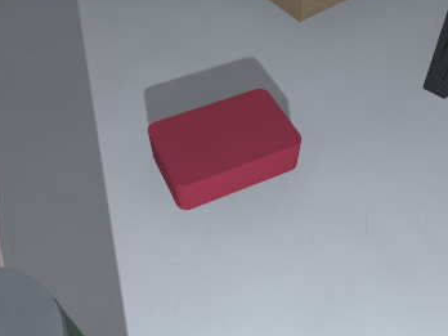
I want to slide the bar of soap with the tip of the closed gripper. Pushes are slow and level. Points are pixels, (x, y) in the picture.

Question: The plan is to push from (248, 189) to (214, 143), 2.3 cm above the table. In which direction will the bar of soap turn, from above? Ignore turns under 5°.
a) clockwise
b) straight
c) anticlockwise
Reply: a
